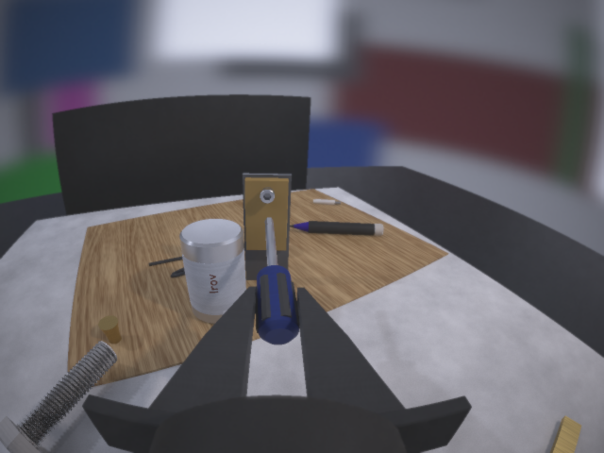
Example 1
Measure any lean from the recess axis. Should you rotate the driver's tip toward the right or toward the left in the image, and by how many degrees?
Toward the right, 5°
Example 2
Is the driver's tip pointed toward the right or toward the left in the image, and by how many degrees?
Toward the left, 5°
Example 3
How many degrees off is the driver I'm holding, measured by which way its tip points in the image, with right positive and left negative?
-5°
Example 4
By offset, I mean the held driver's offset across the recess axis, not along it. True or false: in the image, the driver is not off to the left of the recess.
True
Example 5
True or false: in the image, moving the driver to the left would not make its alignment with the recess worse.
True
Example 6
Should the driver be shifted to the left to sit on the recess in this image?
Yes
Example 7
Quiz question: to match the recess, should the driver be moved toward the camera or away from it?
Toward it
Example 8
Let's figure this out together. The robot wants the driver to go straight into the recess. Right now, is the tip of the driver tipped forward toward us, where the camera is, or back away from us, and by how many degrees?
Forward toward us, 8 degrees.
